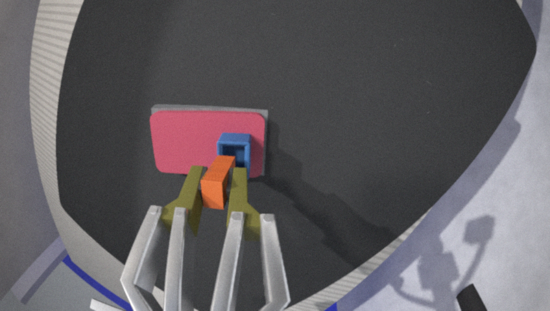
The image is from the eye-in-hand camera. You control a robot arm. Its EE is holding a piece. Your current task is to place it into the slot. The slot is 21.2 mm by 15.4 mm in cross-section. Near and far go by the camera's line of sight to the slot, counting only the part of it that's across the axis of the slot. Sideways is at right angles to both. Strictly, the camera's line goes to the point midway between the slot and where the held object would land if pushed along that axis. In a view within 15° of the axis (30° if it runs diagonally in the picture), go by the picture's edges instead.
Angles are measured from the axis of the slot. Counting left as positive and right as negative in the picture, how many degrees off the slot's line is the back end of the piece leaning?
5°
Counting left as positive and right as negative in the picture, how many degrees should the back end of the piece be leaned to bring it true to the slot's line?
-5°
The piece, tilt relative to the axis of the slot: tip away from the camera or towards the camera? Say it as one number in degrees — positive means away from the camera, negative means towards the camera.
0
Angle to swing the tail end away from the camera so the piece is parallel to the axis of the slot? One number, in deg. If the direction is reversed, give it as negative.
0
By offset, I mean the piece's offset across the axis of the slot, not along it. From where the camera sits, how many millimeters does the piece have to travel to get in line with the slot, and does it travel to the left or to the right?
3.1 mm, to the right
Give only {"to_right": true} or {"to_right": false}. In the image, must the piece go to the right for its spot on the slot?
{"to_right": true}
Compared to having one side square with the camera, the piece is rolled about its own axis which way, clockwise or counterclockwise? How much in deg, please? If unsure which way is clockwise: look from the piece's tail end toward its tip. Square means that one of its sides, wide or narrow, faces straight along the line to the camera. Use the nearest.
26 degrees counterclockwise
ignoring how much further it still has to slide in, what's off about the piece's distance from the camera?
it's too far
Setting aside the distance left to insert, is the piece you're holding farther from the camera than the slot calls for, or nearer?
Farther
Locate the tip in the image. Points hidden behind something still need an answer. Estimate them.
(226, 167)
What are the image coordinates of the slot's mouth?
(233, 161)
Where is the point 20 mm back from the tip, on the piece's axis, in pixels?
(219, 181)
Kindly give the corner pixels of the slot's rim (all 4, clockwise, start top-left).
(221, 146), (244, 147), (244, 175), (222, 174)
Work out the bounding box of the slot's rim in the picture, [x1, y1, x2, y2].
[221, 146, 244, 175]
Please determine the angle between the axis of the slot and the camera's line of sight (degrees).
27
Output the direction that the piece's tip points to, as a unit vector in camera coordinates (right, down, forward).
[0.03, -0.38, 0.93]
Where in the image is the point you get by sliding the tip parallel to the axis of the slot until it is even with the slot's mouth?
(227, 166)
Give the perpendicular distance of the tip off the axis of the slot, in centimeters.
0.60
